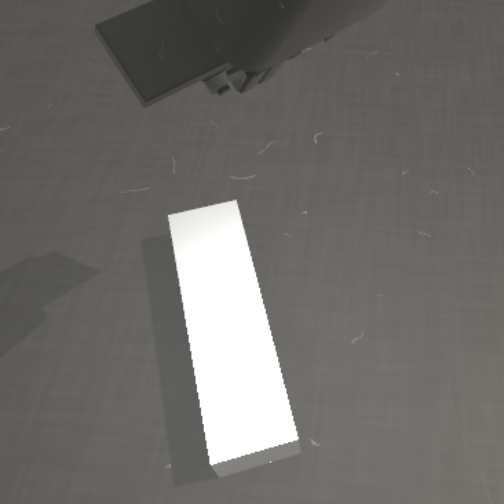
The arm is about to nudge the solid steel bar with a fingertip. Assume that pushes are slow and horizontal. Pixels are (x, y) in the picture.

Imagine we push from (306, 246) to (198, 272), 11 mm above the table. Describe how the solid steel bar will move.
It slides, and turns counterclockwise by about 30° (seen from above).
